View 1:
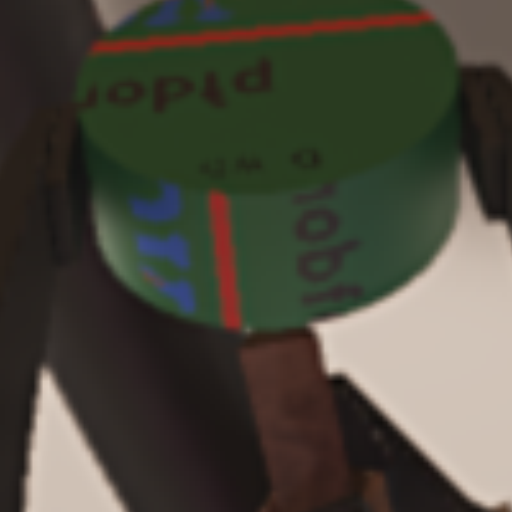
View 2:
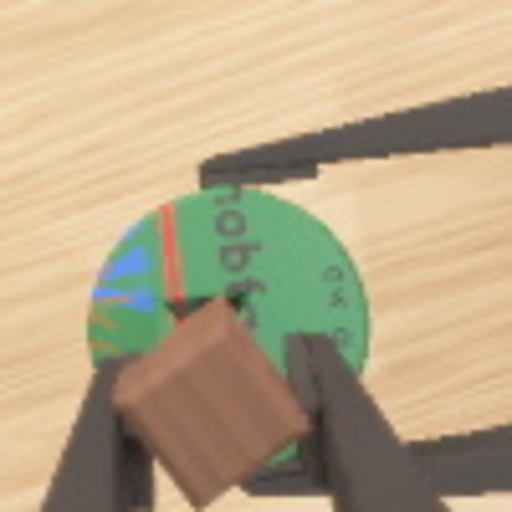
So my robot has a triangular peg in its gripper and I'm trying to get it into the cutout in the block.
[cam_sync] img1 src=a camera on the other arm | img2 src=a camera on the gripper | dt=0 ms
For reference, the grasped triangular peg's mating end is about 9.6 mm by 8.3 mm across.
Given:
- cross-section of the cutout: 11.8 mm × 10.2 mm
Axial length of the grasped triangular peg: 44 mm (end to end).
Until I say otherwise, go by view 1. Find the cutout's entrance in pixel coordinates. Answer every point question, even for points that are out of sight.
(265, 187)
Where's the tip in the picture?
(277, 324)
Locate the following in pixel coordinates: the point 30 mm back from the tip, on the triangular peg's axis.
(317, 496)
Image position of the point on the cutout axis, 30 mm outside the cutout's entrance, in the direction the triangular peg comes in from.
(284, 384)
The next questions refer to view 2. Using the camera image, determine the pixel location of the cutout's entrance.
(208, 321)
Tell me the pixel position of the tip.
(205, 333)
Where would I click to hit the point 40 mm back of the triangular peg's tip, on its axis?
(211, 408)
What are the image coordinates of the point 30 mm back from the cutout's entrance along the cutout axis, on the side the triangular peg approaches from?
(210, 339)
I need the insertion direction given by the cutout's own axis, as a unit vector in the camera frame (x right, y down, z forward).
[-0.04, 0.02, 1.00]
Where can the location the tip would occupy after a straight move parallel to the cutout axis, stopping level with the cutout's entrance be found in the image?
(204, 321)
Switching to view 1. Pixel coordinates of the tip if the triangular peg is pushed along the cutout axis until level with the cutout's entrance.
(264, 184)
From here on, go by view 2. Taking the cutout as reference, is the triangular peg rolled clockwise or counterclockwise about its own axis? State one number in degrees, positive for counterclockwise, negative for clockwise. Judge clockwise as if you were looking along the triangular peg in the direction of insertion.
30
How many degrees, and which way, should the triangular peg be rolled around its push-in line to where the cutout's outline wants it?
30° clockwise.
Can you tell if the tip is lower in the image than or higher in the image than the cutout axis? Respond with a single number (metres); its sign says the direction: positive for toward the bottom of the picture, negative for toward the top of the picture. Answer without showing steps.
-0.0001
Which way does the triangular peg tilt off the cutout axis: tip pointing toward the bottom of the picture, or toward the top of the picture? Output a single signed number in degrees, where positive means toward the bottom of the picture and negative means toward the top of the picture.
-6
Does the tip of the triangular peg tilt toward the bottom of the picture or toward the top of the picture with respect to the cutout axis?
Up
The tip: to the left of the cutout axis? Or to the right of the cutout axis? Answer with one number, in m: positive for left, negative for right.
0.0005
